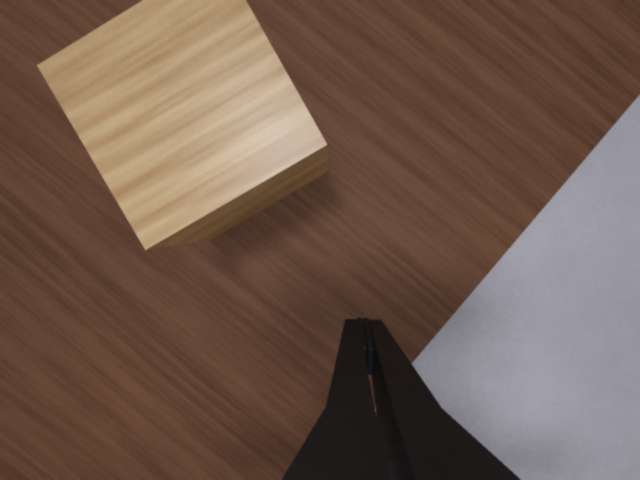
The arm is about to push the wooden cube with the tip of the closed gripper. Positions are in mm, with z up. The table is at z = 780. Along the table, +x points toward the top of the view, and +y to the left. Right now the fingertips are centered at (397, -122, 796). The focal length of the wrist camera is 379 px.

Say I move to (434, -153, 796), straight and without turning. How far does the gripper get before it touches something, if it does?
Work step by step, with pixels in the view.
Path of the gripper's tip: (362, 329) to (471, 201)
Height above the table: 16 mm to 16 mm
Nothing is in the way.
Answer: All the way

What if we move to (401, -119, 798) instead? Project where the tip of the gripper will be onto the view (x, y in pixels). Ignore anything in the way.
(349, 317)
